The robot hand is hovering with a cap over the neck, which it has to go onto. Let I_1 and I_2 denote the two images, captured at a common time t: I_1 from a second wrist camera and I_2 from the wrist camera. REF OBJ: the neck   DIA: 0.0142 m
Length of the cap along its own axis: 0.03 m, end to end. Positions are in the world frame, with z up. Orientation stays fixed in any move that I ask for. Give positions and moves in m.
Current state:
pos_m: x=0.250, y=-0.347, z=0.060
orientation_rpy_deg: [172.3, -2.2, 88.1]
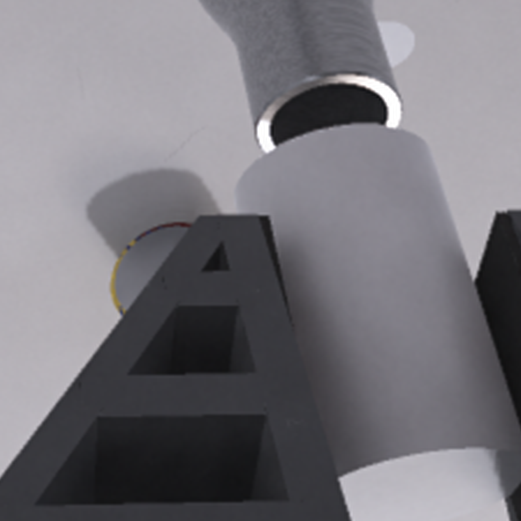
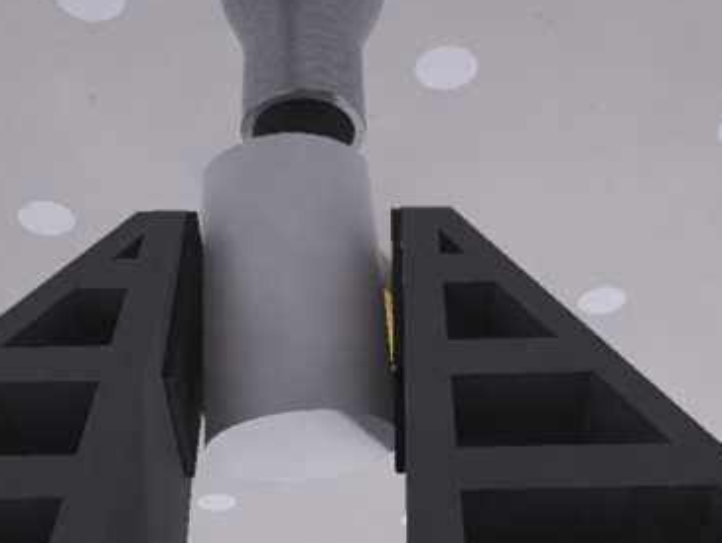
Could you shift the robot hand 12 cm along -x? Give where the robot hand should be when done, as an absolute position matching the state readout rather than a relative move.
x=0.130, y=-0.347, z=0.060
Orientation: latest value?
[172.3, -2.2, 88.1]
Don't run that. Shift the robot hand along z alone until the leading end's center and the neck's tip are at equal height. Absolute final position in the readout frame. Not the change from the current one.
x=0.250, y=-0.347, z=0.051
